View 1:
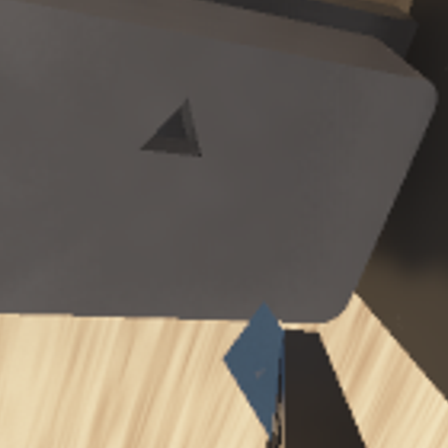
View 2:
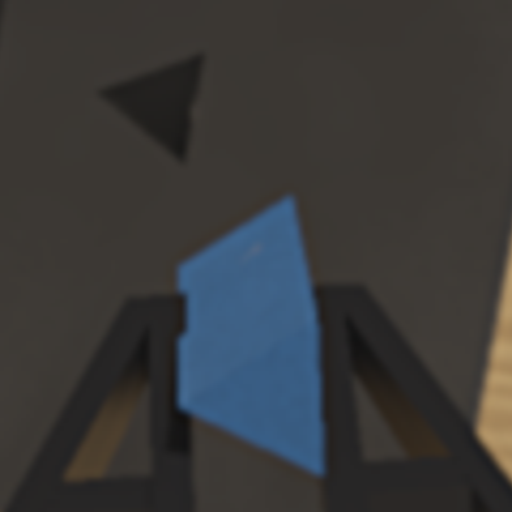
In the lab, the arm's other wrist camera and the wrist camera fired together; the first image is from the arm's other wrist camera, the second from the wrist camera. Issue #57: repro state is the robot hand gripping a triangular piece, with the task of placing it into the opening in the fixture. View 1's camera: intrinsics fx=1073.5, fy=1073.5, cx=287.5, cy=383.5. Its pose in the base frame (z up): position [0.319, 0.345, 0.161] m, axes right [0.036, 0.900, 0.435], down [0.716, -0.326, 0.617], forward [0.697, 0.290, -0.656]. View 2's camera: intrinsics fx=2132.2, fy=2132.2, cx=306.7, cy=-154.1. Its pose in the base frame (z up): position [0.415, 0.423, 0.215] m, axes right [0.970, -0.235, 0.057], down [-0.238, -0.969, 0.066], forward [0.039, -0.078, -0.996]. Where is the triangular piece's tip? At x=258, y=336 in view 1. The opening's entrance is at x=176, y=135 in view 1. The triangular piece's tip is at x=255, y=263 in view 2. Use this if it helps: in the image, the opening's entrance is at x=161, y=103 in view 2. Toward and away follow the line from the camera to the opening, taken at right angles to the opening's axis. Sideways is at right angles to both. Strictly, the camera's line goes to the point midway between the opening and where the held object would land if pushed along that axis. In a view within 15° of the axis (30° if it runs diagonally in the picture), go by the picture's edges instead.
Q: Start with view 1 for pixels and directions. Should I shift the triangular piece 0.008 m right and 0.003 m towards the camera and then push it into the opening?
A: No. Roll the triangular piece 13.0° clockwise, as seen from its rear end. Then make that move, and push it straight in.
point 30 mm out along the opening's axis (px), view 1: x=260, y=241
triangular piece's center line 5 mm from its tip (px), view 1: x=274, y=360
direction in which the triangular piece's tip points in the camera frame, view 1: [-0.40, -0.62, 0.67]
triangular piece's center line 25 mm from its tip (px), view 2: x=271, y=386
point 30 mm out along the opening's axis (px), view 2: x=157, y=176
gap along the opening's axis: 0.041 m
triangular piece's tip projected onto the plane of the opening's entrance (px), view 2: x=240, y=145
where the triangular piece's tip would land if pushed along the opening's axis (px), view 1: x=147, y=179
